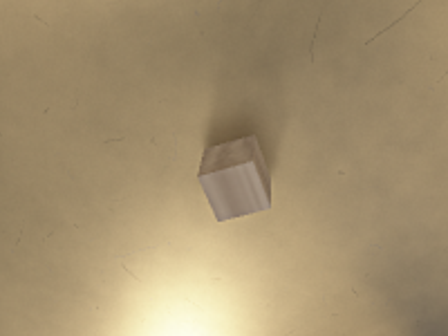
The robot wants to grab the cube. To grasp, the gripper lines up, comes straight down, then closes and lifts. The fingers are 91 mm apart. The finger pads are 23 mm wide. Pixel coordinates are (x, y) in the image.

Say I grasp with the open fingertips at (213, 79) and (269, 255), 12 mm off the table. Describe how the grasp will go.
It's held firmly, and lifts cleanly.
